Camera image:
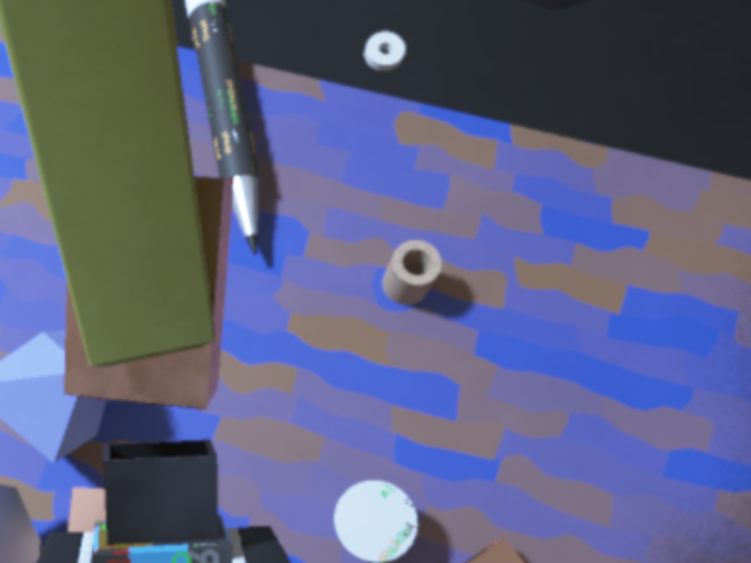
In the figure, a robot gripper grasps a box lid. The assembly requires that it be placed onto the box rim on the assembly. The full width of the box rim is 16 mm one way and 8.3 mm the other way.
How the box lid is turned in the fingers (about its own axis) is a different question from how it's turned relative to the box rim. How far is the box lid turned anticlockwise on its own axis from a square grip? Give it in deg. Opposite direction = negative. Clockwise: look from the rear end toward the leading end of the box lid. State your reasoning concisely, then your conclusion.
Across its leading end, its midline runs from x=75, y=385 to x=212, y=399
Square in the fingers, that would run from x=73, y=389 to x=212, y=395
So it's rolled about 14° clockwise
Answer: -14

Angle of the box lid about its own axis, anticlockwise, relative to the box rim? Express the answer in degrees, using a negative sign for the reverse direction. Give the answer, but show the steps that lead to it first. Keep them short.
Across its leading end, its midline runs from x=75, y=385 to x=212, y=399
Matched to the box rim, that would run from x=73, y=389 to x=212, y=395
So it's rolled about 15° clockwise
Answer: -15

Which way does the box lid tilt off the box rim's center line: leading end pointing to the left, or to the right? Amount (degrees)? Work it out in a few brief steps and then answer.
Leading end at x=143, y=392
10 mm back along its center line: x=147, y=322
If it were straight, that would be at x=140, y=322
The difference has a component of 6.2 px to the right
At about 7.25 px/mm, that's 6.2 / 7.25 = 0.9 mm
Its rear end leans asin(0.9 / 10) = 5° that way, so its leading end points to the left
Answer: 5 degrees left
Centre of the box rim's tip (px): x=158, y=449
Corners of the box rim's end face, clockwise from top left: x=102, y=443, x=210, y=438, x=217, y=456, x=102, y=461
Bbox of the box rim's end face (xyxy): [102, 438, 217, 461]
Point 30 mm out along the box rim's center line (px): x=152, y=237
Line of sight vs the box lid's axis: 75 degrees
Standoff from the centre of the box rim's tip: 8.6 mm
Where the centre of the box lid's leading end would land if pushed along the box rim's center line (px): x=145, y=450
